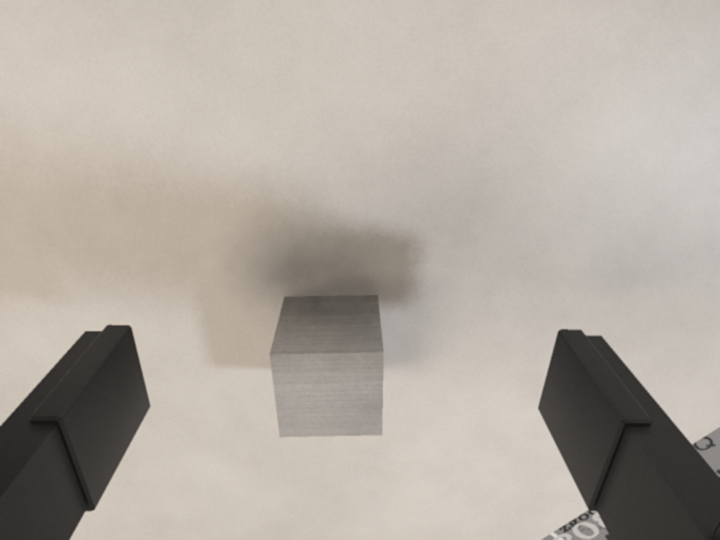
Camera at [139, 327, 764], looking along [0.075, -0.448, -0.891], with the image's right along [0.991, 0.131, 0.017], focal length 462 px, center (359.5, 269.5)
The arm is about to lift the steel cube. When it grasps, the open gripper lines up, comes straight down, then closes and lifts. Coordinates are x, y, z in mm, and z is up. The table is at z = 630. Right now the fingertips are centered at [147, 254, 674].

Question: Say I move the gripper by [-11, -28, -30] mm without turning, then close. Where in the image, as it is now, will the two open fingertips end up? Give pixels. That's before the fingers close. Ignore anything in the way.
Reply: [151, 372] and [455, 374]

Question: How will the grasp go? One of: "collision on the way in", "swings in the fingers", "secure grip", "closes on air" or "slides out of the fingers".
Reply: secure grip

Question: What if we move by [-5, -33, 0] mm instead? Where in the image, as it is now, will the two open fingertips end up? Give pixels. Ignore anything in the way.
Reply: [132, 459] and [491, 460]

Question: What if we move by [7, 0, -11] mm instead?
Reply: [186, 342] and [555, 345]

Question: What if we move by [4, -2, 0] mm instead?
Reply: [160, 375] and [559, 378]

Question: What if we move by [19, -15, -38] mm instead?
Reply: [250, 334] and [544, 337]

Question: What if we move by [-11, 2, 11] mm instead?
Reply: [71, 389] and [521, 392]

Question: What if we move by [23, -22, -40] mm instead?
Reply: [261, 350] and [546, 353]
